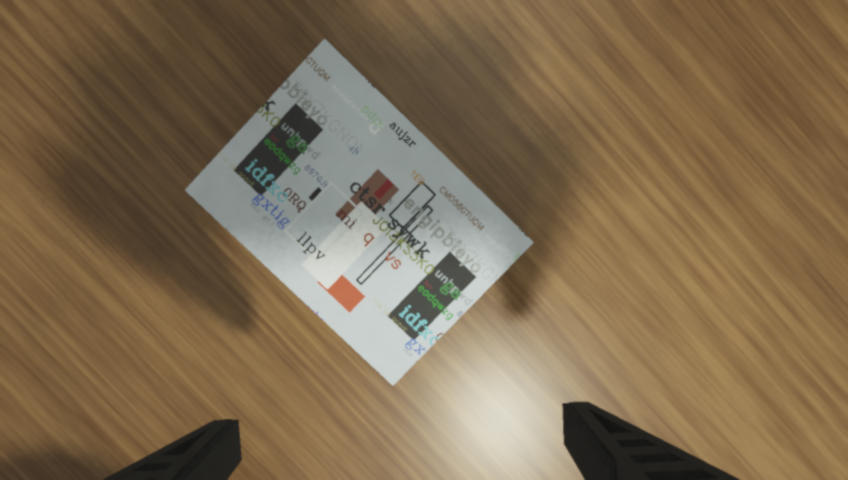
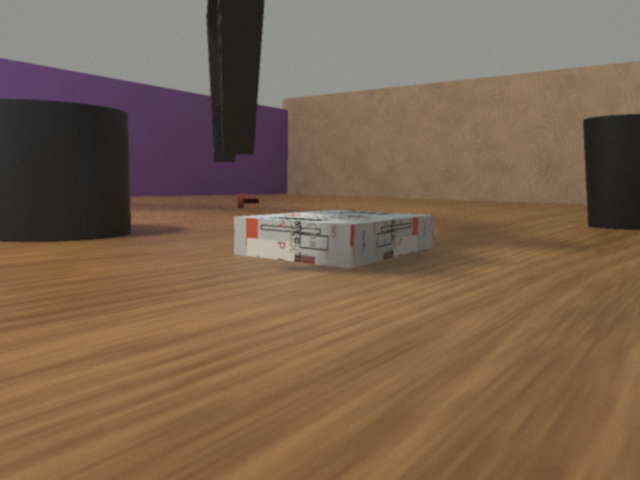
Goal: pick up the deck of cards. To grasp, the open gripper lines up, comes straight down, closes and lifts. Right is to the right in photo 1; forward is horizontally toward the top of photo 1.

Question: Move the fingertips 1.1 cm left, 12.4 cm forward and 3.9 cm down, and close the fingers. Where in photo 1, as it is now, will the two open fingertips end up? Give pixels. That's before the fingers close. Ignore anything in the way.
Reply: (244, 30) and (502, 15)

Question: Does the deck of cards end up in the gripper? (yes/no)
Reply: no
